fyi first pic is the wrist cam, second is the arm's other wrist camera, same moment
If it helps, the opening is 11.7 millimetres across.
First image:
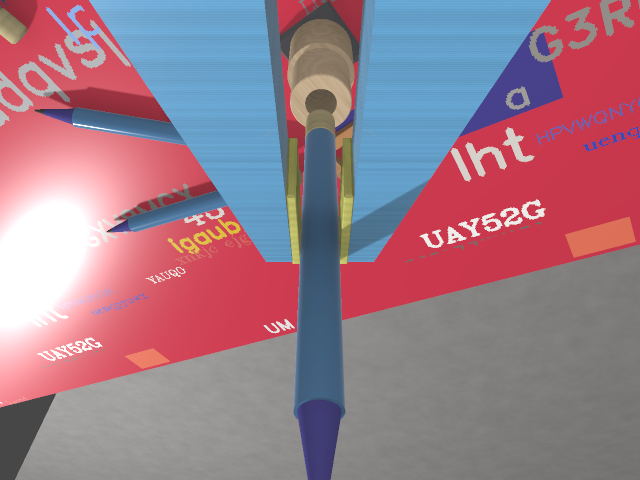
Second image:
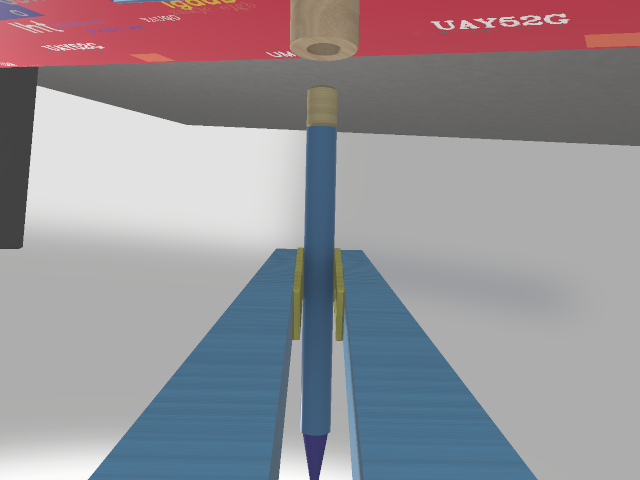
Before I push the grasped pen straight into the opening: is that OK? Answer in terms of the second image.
Yes. It's lined up and straight, so push it straight in.
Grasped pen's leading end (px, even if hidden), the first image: (320, 121)
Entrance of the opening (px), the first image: (321, 103)
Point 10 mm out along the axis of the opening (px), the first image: (321, 117)
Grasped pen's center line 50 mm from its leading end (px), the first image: (320, 210)
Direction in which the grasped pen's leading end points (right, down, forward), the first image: [0.00, -0.66, 0.75]
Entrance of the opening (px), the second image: (324, 49)
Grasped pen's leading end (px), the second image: (322, 88)
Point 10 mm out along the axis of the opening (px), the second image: (323, 79)
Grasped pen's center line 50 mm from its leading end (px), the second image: (319, 239)
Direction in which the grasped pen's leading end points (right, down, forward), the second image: [0.02, -1.00, 0.01]
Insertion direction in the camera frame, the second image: [0.02, -1.00, 0.01]
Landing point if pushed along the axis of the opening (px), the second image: (323, 49)
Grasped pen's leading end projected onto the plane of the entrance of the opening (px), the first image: (320, 103)
